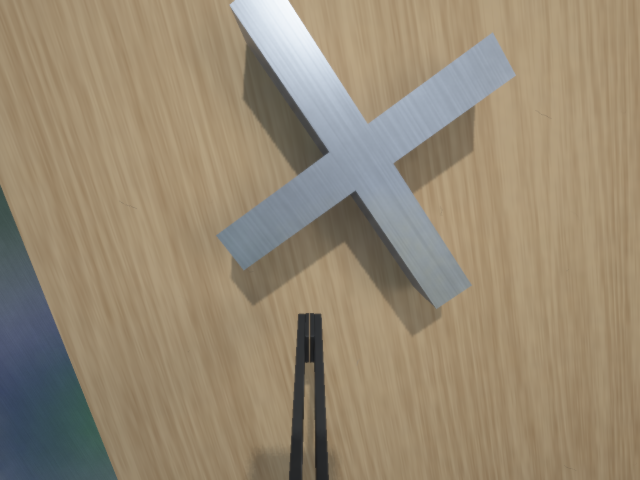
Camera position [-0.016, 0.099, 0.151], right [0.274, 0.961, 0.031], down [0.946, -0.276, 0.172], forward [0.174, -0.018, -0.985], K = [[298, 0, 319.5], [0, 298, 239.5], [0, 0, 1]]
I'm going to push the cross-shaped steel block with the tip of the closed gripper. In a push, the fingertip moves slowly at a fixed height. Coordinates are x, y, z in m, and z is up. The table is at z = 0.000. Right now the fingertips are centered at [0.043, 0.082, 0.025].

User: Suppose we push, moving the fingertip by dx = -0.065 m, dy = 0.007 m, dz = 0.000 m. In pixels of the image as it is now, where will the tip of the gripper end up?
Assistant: [282, 179]

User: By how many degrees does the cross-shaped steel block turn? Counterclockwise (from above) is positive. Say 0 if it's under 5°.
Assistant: -21

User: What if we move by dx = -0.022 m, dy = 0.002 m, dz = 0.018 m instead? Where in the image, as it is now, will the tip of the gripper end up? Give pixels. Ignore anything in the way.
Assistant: [297, 294]

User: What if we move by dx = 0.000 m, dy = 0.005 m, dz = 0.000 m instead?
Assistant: [319, 322]

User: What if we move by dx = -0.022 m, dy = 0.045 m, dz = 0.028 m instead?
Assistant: [416, 270]

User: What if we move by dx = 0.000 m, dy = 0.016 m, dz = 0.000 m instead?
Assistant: [344, 315]
